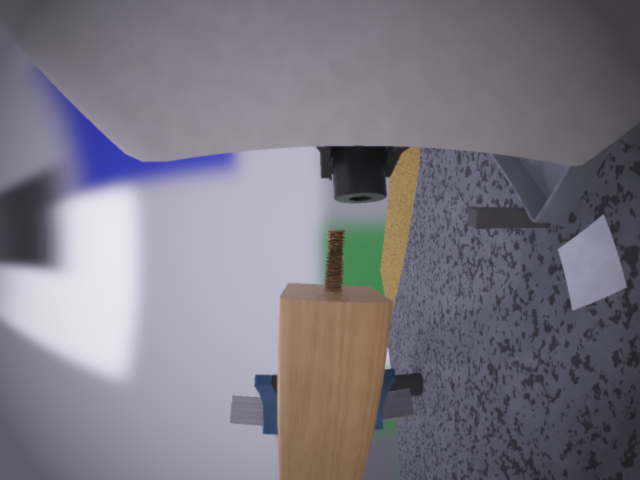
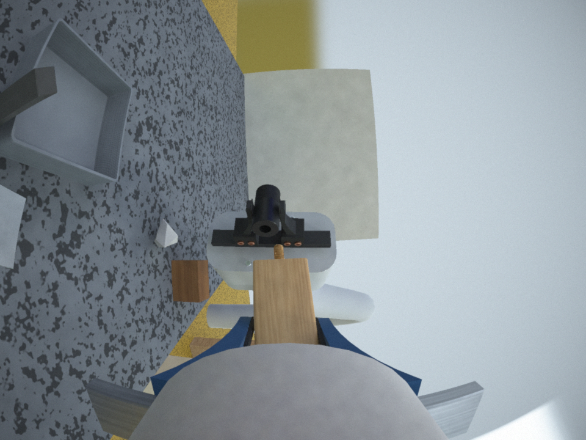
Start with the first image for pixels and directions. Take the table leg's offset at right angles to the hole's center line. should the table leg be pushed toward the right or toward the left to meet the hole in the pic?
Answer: toward the right

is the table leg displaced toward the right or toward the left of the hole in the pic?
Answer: toward the left

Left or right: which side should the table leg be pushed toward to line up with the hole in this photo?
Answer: right

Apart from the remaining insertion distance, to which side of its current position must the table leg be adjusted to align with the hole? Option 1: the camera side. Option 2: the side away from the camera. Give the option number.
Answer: 2

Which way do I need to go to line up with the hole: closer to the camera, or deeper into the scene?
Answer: Deeper into the scene.

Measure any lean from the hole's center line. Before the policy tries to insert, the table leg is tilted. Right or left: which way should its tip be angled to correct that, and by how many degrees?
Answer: Left, 5 degrees

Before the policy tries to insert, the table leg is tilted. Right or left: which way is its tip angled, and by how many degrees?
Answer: Right, 5 degrees

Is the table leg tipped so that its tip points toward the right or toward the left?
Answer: Its tip points toward the right.
